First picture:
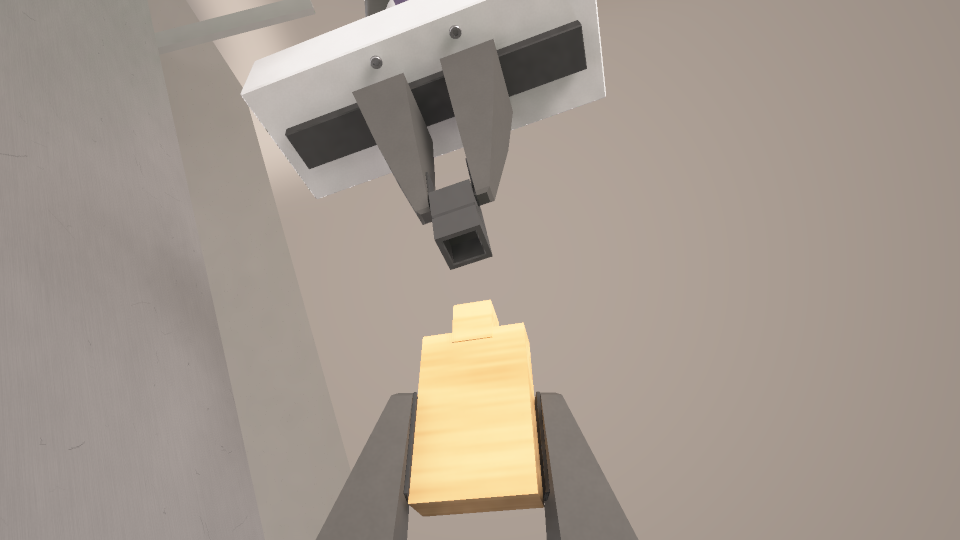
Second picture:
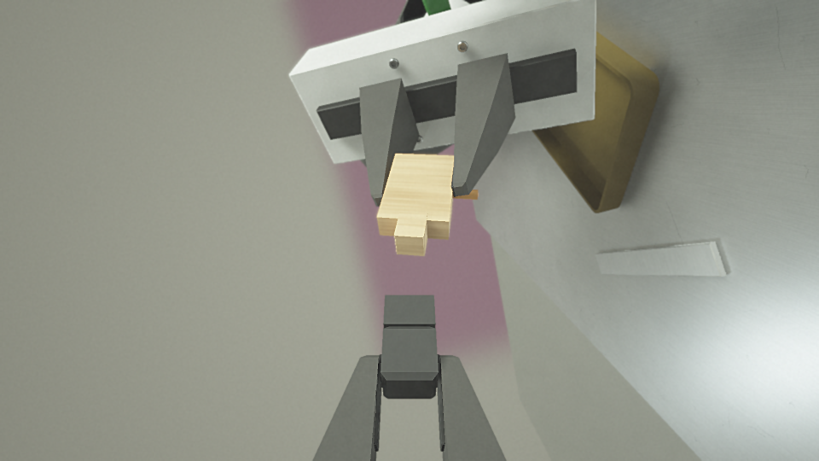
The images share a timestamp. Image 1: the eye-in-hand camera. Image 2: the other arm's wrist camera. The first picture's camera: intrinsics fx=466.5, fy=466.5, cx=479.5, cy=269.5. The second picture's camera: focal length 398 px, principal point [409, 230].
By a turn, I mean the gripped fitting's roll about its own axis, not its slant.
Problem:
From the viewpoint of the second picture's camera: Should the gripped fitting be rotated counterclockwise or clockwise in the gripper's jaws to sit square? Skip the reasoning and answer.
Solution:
Counterclockwise
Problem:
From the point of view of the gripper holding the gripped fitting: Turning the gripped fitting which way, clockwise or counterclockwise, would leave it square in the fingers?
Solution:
Clockwise
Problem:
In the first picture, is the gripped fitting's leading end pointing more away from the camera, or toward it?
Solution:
Away
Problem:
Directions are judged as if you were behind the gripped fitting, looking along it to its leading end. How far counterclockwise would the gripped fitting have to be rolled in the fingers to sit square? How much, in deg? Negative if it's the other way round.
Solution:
-14
